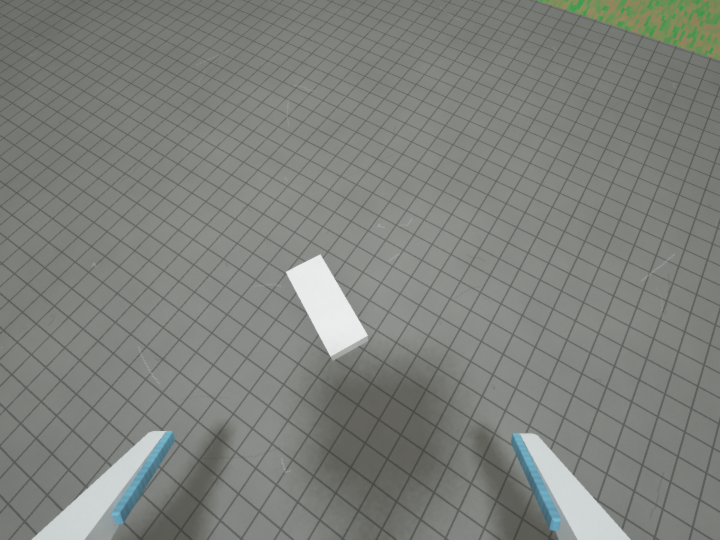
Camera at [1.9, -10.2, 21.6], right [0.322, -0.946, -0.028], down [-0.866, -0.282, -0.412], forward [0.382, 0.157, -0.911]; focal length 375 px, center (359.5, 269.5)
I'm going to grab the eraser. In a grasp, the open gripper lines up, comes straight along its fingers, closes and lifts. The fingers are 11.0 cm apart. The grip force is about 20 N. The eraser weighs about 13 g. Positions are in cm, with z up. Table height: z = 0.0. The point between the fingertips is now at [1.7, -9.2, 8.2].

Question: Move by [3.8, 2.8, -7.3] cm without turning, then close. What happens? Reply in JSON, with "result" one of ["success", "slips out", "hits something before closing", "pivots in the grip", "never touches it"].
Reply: {"result": "slips out"}
